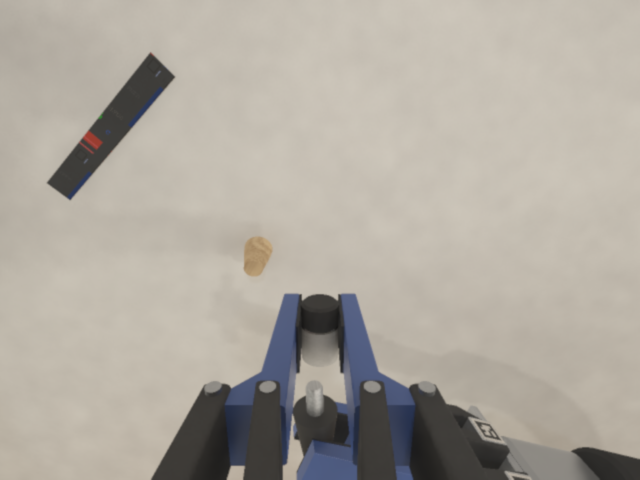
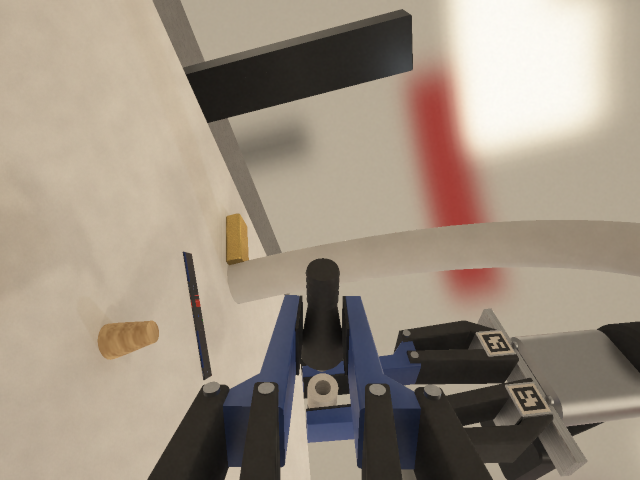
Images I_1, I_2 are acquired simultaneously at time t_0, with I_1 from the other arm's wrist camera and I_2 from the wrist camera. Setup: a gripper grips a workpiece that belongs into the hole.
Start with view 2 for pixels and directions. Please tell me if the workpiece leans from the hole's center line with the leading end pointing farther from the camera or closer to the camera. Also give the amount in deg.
2° farther
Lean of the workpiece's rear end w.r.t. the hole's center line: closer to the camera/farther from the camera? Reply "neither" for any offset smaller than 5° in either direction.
neither
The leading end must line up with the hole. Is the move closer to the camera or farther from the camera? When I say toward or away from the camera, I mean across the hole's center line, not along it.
Closer
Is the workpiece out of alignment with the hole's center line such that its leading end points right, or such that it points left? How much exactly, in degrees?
1° right
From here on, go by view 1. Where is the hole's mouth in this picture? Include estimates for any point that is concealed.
(320, 355)
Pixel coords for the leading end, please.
(314, 385)
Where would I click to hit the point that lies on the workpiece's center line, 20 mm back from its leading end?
(315, 419)
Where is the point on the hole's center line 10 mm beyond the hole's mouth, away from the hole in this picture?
(320, 374)
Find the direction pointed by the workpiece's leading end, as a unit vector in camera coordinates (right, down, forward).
[-0.03, -0.95, -0.32]
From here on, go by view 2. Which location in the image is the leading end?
(321, 365)
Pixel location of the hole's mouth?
(323, 387)
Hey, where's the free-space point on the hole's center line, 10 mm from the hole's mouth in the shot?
(323, 377)
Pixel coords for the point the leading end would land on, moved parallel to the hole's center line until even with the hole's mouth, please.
(321, 382)
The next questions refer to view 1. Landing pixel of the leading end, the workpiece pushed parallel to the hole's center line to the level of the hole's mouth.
(313, 354)
